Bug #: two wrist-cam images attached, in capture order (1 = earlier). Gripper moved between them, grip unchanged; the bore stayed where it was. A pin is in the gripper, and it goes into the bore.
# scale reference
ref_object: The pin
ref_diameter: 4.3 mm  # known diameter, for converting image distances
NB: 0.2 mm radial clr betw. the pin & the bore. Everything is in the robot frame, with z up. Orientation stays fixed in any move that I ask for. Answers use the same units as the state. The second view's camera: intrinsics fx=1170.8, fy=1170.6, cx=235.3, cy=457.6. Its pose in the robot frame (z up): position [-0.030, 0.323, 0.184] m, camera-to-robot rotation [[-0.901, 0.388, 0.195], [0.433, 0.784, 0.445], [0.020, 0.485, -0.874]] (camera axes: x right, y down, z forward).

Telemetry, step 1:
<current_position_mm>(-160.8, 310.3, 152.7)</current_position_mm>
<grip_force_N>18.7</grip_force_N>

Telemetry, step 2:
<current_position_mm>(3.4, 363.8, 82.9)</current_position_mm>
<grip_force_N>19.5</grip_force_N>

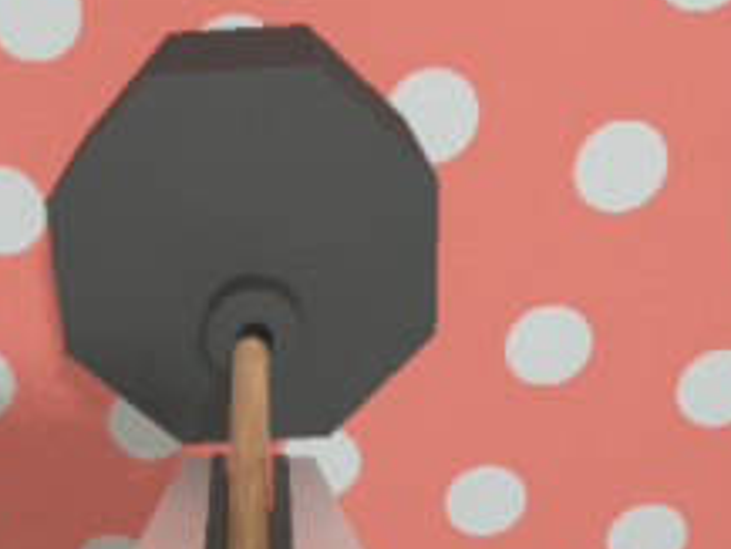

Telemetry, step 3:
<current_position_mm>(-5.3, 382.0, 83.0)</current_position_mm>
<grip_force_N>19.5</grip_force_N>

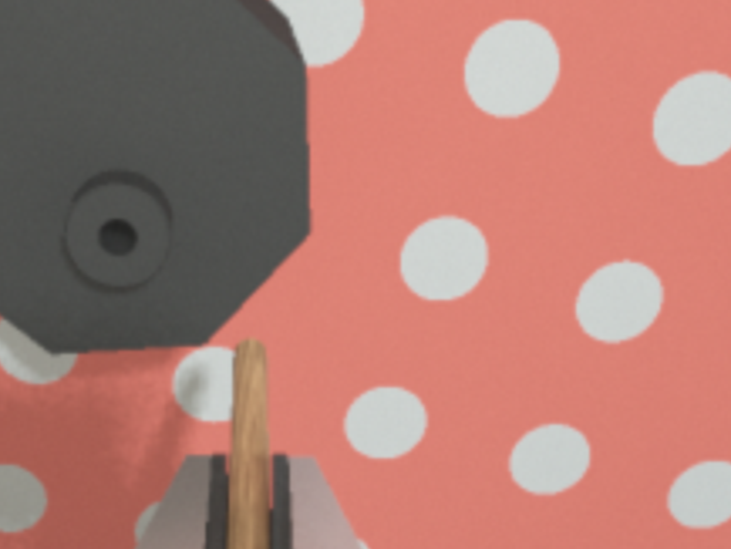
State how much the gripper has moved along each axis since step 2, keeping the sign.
(-8.7, 18.2, 0.1)
